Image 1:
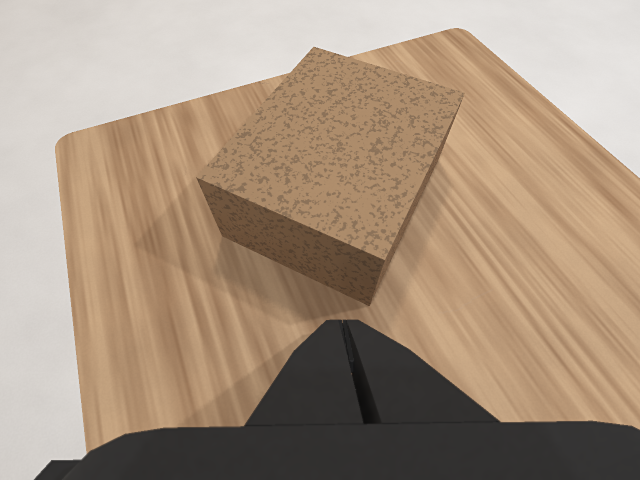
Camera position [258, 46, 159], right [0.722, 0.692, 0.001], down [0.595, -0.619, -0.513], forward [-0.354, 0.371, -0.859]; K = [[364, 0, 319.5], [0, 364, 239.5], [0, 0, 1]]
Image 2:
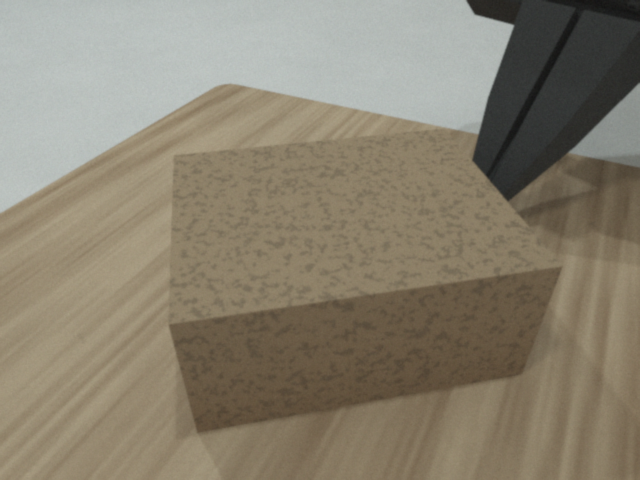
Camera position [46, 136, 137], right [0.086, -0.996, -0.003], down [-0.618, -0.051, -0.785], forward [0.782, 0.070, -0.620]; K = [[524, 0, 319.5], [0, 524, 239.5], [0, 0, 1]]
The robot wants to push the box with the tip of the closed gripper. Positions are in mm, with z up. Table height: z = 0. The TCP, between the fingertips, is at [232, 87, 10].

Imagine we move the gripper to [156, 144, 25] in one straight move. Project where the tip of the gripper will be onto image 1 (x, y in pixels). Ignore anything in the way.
[308, 137]

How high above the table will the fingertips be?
25 mm

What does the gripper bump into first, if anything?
The box

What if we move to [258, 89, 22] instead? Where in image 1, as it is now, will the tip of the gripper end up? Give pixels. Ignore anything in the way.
[401, 358]
